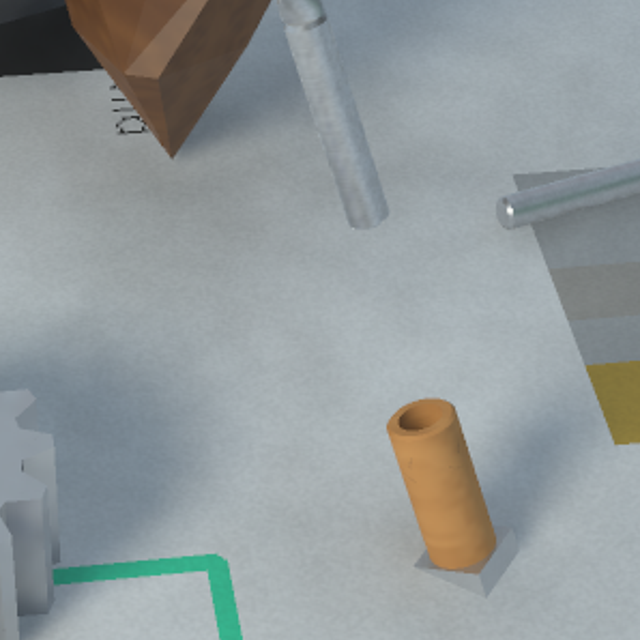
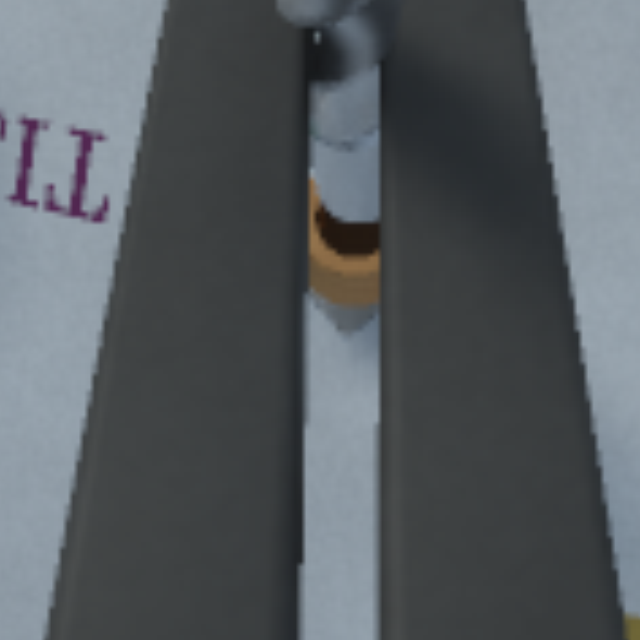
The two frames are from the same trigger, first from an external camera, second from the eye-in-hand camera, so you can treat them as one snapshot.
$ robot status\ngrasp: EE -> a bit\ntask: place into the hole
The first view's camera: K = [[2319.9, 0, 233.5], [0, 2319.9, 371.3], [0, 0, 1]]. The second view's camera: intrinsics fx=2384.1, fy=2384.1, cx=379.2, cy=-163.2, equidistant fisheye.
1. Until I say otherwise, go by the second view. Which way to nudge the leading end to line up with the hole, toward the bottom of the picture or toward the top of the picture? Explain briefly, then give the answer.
Leading end at [359, 182], hole at [355, 218]
Gap along the axis ≈ 27.9 mm
Pushed straight in, it lands at [356, 239]
Its miss has a component of 21.4 px toward the bottom of the picture
Scale that way ≈ 13.77 px/mm
Offset = 21.4 / 13.77 = 1.6 mm
Final answer: up

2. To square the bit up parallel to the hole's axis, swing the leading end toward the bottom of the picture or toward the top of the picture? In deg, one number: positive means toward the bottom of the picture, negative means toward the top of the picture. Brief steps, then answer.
Leading end at [359, 182]
30 mm back along its center line: [349, 86]
If it were straight, that would be at [365, 90]
The difference has a component of 3.9 px toward the top of the picture
At about 20.48 px/mm, that's 3.9 / 20.48 = 0.2 mm
Its rear end leans asin(0.2 / 30) = 0° that way
Final answer: 0

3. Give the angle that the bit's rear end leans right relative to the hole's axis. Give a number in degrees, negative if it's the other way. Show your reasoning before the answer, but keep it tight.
Leading end at [359, 182]
30 mm back along its center line: [349, 86]
If it were straight, that would be at [365, 90]
The difference has a component of 15.9 px left
At about 20.88 px/mm, that's 15.9 / 20.88 = 0.8 mm
Its rear end leans asin(0.8 / 30) = 2° that way, so its leading end points right
Final answer: -2
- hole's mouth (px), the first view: [420, 417]
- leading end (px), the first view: [369, 220]
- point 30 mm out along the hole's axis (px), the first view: [353, 211]
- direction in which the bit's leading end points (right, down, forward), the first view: [0.30, 0.81, 0.51]
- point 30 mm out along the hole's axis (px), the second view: [359, 151]
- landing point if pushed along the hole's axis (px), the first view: [431, 411]
